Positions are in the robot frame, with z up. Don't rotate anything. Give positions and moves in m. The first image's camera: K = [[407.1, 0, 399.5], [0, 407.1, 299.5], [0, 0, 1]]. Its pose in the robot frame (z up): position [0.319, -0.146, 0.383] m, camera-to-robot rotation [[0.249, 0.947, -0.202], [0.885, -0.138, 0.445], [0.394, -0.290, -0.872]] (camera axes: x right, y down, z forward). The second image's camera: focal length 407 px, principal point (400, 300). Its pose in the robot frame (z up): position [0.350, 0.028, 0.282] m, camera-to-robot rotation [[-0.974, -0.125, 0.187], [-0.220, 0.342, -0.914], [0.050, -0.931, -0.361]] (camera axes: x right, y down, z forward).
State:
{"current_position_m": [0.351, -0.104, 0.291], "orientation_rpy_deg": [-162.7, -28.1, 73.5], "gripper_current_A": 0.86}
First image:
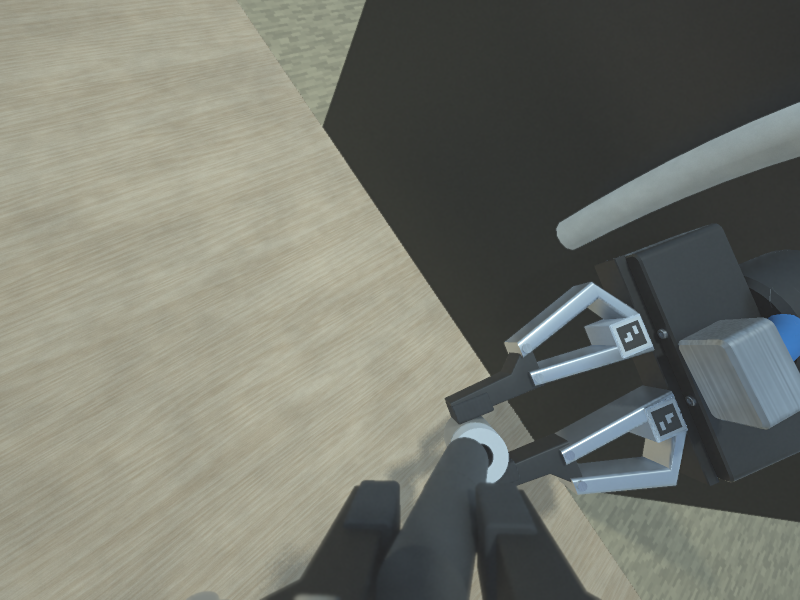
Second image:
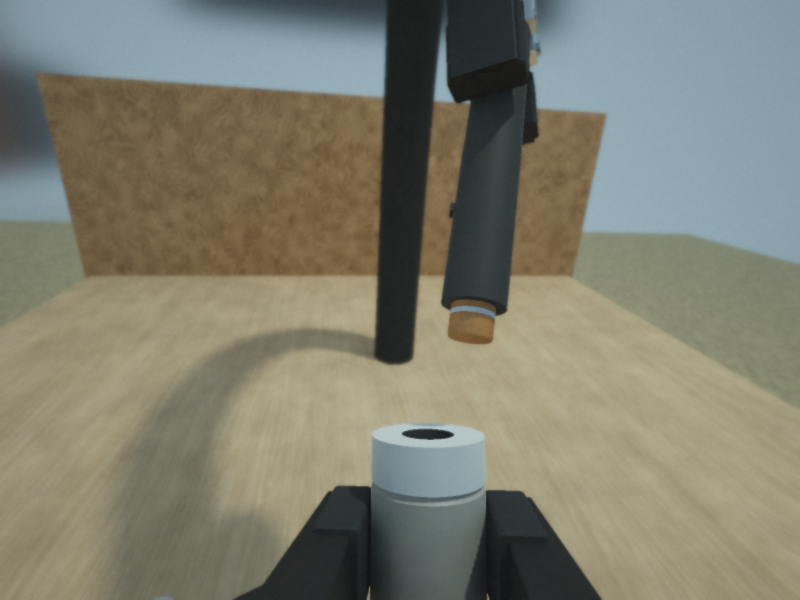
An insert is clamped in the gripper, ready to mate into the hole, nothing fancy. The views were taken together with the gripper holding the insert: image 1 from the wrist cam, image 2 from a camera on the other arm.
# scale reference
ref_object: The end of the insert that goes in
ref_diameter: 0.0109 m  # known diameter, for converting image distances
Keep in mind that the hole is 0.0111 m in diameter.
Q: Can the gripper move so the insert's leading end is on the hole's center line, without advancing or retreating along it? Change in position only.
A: [0.009, 0.006, 0.002]
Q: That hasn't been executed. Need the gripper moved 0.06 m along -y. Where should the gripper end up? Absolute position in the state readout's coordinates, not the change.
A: [0.351, -0.164, 0.291]
